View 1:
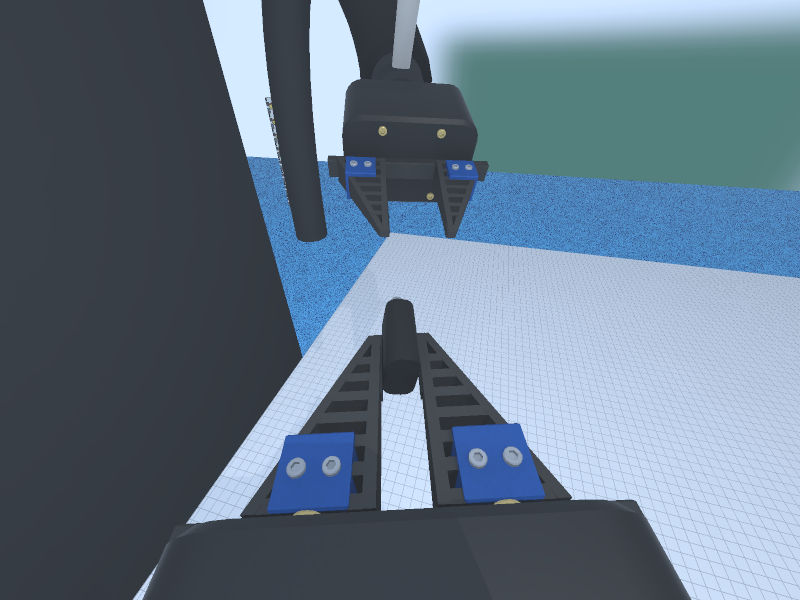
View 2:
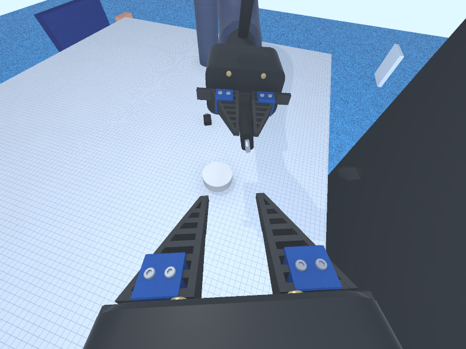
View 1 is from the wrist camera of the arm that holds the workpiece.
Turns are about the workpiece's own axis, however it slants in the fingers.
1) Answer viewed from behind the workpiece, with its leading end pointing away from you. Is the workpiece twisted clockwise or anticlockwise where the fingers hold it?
Clockwise
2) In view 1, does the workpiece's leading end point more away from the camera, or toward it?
Away
